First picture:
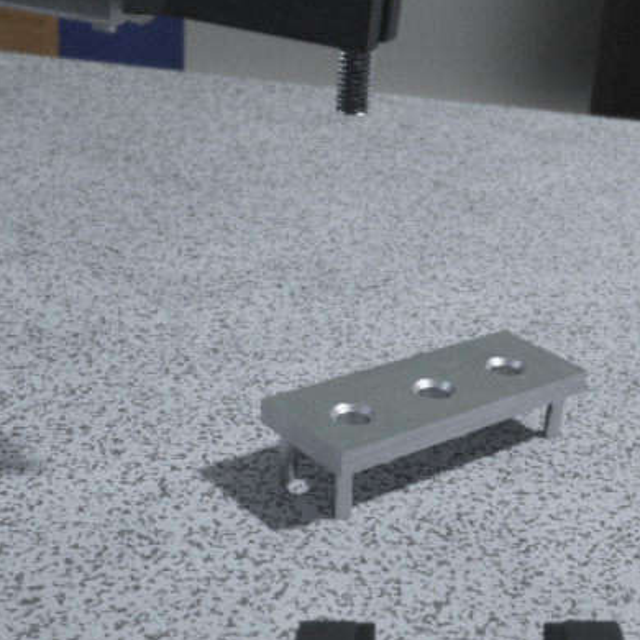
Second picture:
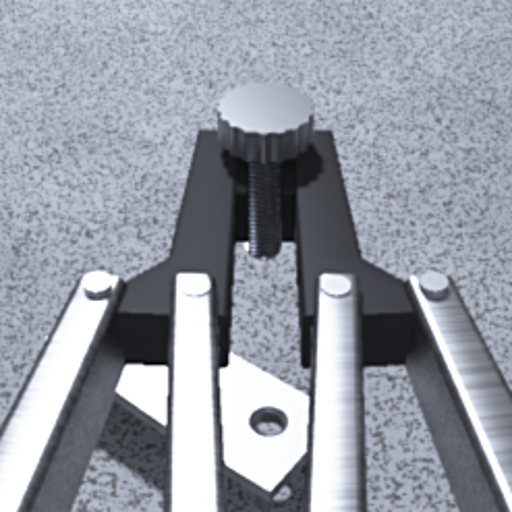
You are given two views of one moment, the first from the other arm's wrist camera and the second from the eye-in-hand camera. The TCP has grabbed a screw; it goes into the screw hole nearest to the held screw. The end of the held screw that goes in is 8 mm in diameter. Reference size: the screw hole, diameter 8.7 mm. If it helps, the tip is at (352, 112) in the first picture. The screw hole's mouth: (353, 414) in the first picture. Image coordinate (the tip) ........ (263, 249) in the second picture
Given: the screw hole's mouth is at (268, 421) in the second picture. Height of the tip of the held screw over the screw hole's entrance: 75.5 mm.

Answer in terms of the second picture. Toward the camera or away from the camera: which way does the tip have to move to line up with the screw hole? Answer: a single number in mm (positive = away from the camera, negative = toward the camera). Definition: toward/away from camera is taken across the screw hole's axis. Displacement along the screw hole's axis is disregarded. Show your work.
The second picture: tip at (263, 249), screw hole at (268, 421)
The first picture: tip at (352, 112), screw hole at (353, 414)
Let g be the gap along the axis, d the offset away from the second picture's camera, and s the offset to the right in the second picture
s ≈ -2.0 mm
In the second picture it looks 38.6 mm out along the axis: 0.57 g + 0.82 d + 0.01 s = 38.6
In the first picture it looks 68.6 mm out along the axis: 0.89 g - 0.11 d - 0.44 s = 68.6
Solving: g = 75.4 mm, d = -5.3 mm
Answer: 5.3
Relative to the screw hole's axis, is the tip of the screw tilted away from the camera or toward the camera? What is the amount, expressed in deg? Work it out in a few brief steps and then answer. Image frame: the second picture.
Tip at (263, 249)
30 mm back along its center line: (265, 139)
If it were straight, that would be at (265, 139)
The difference has a component of 0.0 px toward the camera
At about 2.83 px/mm, that's 0.0 / 2.83 = 0.0 mm
Its top leans asin(0.0 / 30) = 0° that way
Answer: 0°
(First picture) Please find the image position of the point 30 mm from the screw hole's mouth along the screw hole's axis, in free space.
(360, 304)
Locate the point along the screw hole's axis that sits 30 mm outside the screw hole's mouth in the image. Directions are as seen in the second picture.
(270, 358)
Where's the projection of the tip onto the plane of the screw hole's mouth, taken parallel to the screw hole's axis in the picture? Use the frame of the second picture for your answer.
(261, 436)
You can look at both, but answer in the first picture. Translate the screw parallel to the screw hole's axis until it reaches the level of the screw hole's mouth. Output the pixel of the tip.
(334, 406)
